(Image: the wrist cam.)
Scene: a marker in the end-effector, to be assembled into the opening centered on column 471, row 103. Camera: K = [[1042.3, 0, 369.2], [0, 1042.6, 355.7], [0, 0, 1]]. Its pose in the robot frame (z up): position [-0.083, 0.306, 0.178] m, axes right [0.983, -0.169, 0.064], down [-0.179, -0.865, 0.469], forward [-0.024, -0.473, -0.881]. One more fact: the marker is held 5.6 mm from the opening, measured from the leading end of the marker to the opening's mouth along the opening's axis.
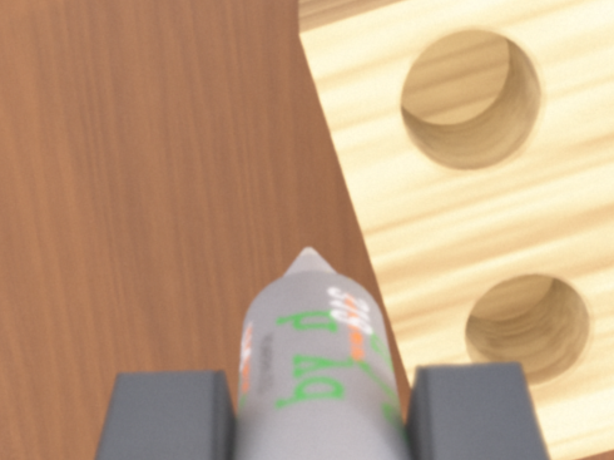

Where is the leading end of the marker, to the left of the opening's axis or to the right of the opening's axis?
Left

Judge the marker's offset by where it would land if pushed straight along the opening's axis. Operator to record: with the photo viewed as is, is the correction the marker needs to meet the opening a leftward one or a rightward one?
Rightward

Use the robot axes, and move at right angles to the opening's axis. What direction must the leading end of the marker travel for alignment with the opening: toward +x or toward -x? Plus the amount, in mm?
+x, 27.2 mm

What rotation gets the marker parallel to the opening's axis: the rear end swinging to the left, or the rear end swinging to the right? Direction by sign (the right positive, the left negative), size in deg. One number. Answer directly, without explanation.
-0.8

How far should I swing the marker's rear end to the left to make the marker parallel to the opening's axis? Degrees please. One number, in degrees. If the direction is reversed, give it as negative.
0.8

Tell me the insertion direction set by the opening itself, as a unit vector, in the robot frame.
[0.00, 0.00, -1.00]

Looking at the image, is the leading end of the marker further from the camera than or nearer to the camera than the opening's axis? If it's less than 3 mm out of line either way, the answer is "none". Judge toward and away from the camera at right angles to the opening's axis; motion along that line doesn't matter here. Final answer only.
Further

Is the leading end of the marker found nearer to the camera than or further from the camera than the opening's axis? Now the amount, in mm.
Further, 13.7 mm

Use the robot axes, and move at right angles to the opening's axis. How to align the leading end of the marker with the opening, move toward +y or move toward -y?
+y

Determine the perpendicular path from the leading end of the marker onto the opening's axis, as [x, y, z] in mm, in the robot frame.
[27.2, 15.8, 0.0]
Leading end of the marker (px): (308, 252)
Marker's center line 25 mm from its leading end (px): (313, 327)
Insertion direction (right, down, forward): [-0.06, -0.47, 0.88]
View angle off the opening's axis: 17.0°
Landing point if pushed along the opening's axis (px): (308, 238)
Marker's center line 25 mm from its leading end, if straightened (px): (310, 328)
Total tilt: 0.8°
